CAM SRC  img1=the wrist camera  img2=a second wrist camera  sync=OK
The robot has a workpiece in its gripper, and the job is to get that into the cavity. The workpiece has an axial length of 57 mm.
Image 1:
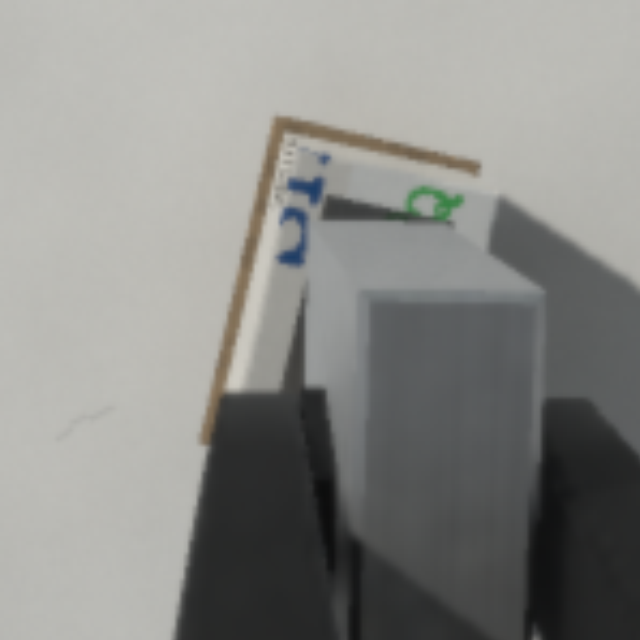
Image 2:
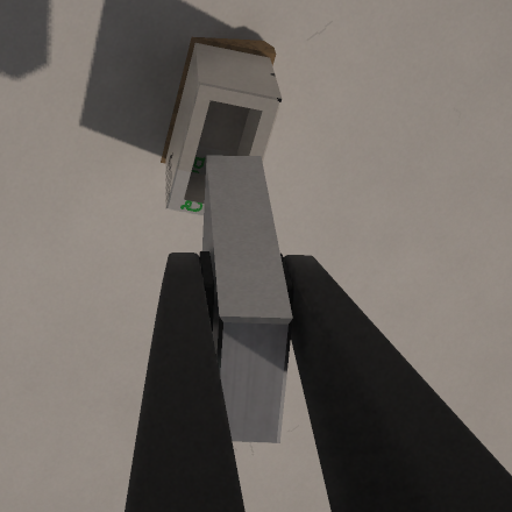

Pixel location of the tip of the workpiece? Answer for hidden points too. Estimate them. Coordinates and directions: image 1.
(370, 368)
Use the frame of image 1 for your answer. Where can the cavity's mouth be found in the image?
(358, 343)
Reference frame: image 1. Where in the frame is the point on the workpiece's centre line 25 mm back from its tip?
(397, 414)
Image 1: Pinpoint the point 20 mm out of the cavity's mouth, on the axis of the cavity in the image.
(374, 376)
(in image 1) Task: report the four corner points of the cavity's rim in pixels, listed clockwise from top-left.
(325, 194), (454, 222), (389, 490), (263, 461)
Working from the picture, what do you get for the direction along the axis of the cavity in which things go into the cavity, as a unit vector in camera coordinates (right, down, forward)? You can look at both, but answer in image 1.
[0.09, -0.13, 0.99]
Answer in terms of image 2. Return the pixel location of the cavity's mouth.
(222, 156)
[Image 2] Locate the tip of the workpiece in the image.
(230, 207)
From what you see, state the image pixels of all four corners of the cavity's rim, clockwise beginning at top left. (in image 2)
(210, 100), (262, 110), (233, 209), (183, 199)
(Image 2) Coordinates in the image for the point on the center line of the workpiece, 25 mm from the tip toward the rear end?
(238, 272)
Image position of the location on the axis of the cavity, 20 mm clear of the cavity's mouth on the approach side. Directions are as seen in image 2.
(227, 196)
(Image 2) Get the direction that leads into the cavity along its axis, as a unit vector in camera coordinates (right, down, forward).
[0.09, -0.47, 0.88]
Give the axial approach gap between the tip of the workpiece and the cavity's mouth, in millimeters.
22.9 mm
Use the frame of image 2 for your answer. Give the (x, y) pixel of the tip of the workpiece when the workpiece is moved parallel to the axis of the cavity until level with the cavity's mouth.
(224, 160)
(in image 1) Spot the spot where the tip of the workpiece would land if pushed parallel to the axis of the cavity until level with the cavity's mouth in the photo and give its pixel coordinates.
(351, 331)
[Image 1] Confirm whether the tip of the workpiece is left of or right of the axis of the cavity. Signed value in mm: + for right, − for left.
-0.6
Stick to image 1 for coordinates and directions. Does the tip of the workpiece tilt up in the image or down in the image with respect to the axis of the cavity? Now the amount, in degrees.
down, 1°
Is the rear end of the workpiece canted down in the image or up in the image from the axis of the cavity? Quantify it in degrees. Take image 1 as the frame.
up, 1°
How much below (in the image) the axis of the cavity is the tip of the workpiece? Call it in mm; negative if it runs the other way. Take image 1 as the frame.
-1.0
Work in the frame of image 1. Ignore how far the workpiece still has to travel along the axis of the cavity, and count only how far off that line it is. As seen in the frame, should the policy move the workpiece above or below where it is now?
Below
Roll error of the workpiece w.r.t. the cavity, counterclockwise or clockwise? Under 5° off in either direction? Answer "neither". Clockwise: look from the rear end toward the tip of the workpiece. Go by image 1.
counterclockwise
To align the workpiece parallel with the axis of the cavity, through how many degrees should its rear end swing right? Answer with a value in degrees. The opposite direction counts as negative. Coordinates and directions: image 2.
0
